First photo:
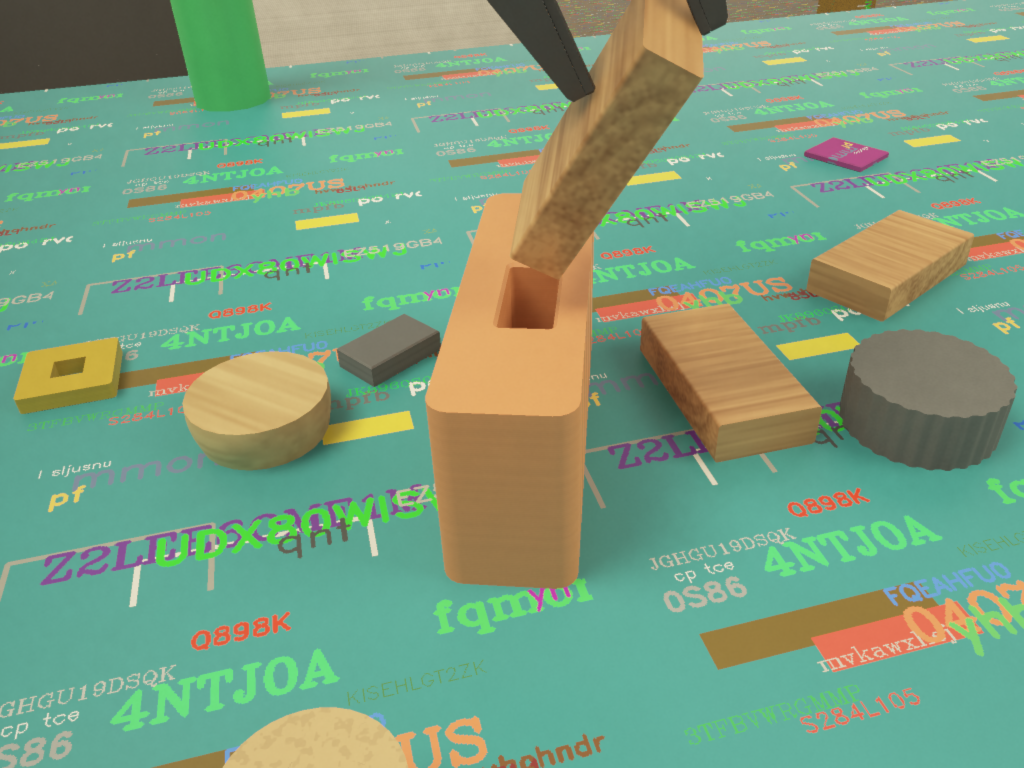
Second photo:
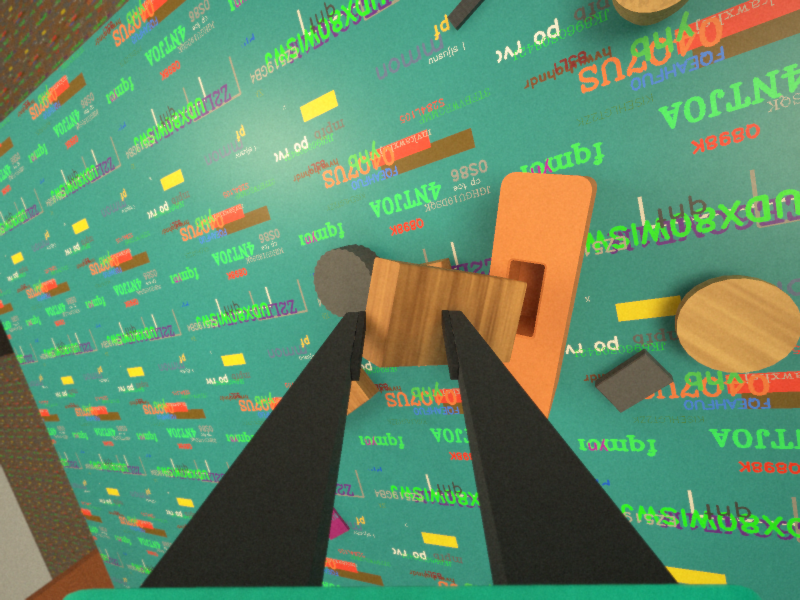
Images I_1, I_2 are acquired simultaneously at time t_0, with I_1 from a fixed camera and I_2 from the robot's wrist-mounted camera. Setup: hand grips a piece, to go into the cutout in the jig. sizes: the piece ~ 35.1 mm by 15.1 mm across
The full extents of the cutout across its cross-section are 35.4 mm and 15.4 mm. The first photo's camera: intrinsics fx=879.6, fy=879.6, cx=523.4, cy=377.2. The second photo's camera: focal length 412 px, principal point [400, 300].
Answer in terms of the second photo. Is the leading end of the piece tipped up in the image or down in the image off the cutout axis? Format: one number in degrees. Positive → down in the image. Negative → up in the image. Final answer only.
+14

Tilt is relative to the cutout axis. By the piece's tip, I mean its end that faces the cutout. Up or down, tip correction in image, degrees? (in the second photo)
Up 14°

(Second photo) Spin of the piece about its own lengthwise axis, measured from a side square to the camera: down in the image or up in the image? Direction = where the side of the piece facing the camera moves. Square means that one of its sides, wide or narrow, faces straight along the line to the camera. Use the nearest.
down

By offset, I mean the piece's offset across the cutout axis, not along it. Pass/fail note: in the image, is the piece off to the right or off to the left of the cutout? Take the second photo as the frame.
Off to the left

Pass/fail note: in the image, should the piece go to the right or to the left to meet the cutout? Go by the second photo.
To the right

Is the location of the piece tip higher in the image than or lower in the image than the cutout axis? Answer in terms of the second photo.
lower

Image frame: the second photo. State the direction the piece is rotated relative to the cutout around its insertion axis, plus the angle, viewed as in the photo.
counterclockwise, 2°

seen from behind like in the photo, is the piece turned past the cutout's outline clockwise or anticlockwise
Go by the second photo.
anticlockwise

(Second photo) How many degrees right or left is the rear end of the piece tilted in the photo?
27° left.

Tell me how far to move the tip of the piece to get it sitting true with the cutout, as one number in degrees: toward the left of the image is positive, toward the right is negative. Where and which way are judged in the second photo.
27°
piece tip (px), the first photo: [541, 227]
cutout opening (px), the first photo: [530, 293]
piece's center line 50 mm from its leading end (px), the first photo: [635, 83]
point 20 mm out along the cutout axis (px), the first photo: [528, 229]
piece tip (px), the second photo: [504, 319]
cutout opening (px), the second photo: [521, 299]
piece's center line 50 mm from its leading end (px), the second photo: [416, 313]
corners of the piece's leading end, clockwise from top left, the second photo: [499, 276], [527, 282], [509, 363], [483, 352]
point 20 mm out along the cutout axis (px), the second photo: [512, 311]
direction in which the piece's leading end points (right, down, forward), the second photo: [0.79, 0.07, 0.61]
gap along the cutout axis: 19 mm
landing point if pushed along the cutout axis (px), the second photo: [513, 307]
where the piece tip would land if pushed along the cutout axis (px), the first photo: [542, 286]
